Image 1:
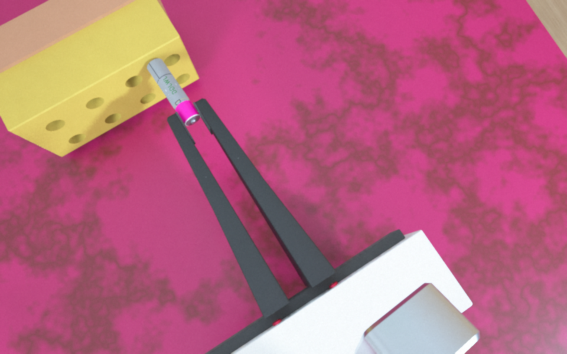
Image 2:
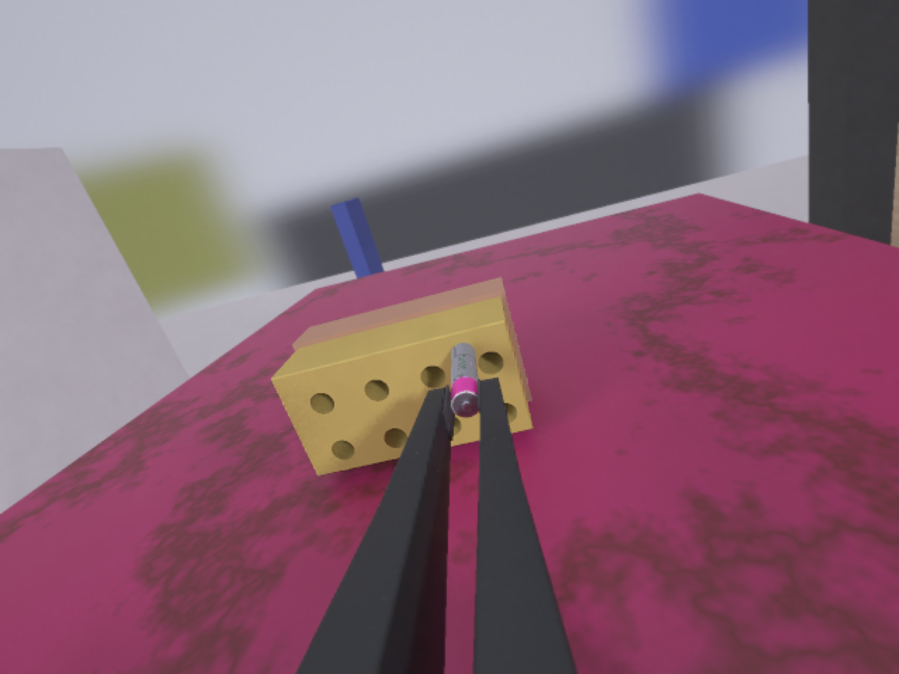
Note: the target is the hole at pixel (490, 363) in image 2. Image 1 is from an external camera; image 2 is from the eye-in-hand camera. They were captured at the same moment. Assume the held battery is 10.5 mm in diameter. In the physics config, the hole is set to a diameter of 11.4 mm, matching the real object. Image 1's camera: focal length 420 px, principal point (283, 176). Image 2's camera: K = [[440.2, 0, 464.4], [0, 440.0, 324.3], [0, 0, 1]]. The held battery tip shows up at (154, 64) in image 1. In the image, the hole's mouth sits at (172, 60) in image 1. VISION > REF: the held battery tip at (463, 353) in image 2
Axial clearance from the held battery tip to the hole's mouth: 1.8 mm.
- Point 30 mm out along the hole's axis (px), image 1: (195, 98)
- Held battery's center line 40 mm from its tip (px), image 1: (189, 115)
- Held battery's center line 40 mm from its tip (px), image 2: (465, 399)
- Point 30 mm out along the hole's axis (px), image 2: (493, 397)
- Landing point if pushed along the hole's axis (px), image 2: (463, 351)
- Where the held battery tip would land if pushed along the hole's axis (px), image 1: (153, 61)
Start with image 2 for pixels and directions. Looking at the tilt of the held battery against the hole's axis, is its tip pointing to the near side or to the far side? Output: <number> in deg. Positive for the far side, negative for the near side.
1
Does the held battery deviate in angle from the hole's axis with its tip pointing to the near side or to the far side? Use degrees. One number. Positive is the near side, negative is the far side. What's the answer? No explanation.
-1
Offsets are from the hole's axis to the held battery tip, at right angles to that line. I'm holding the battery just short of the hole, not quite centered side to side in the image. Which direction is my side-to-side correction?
Rightward.
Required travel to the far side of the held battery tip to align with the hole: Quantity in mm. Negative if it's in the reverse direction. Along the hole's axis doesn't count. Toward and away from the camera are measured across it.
5.8
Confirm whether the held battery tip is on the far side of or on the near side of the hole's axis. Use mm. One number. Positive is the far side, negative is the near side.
-5.8
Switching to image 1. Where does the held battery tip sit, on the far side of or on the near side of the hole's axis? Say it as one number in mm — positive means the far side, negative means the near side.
-8.6
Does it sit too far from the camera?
No.
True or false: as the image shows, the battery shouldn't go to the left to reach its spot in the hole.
True
